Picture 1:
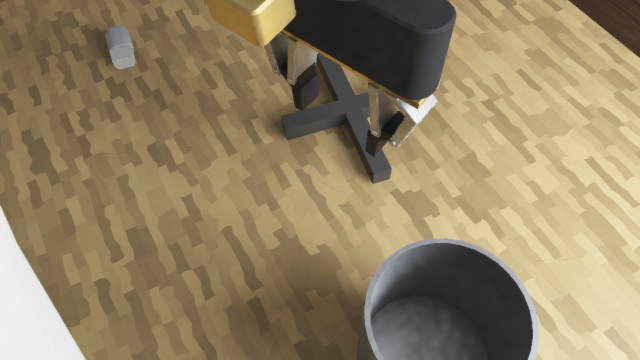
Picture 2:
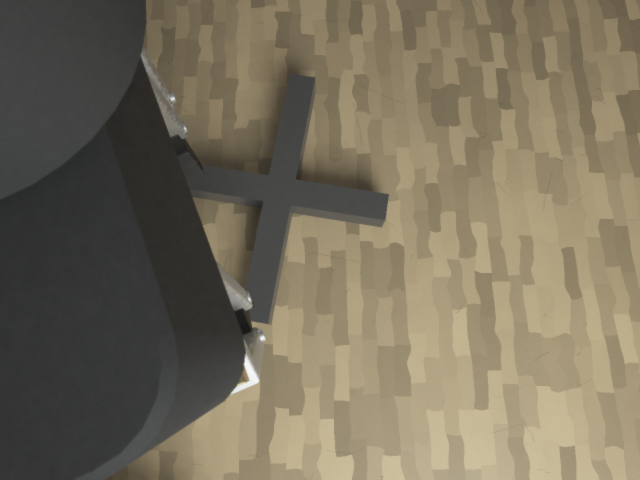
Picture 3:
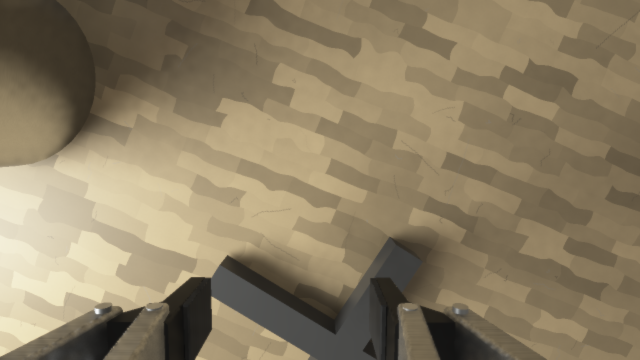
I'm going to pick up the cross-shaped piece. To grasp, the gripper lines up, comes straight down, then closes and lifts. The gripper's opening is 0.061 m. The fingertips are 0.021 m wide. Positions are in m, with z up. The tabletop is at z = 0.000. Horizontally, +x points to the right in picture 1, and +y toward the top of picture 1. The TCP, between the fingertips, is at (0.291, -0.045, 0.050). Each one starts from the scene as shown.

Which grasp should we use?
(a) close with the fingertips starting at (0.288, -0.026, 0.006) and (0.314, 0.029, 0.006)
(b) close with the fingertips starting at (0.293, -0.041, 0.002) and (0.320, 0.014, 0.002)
(a)

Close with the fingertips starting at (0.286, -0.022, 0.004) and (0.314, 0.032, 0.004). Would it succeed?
Yes.

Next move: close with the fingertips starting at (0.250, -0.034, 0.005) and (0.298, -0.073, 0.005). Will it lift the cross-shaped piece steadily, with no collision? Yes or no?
No

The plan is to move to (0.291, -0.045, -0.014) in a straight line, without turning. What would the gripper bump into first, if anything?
The cross-shaped piece
